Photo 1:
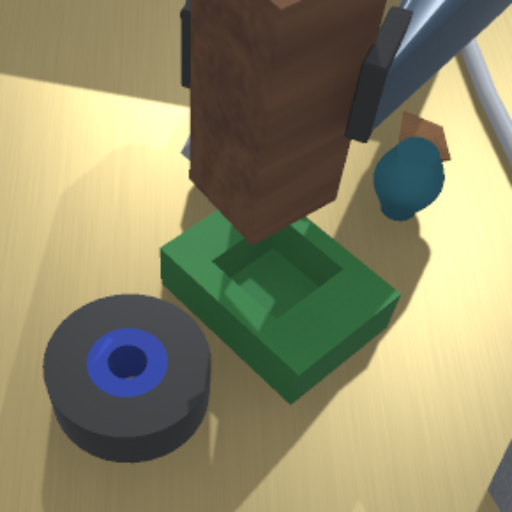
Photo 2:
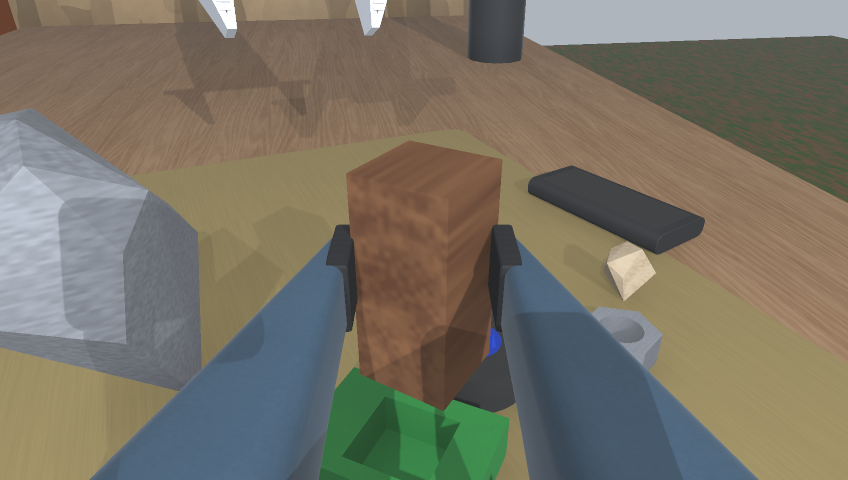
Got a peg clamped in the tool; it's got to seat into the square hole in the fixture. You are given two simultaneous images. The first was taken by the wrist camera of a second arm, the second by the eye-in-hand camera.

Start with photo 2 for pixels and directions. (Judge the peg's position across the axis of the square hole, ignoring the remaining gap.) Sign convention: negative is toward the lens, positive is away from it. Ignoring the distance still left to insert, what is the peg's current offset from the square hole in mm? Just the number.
2

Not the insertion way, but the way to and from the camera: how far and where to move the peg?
2 mm closer to the camera

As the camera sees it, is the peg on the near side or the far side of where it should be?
the far side

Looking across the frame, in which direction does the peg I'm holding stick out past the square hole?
To the right.

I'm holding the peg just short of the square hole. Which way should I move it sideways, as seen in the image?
Left.

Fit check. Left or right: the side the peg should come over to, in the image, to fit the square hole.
Left

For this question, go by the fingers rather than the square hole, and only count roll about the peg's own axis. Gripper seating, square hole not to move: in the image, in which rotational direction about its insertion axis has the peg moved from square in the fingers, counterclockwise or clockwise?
Clockwise

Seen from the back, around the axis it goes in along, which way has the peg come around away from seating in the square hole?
Clockwise
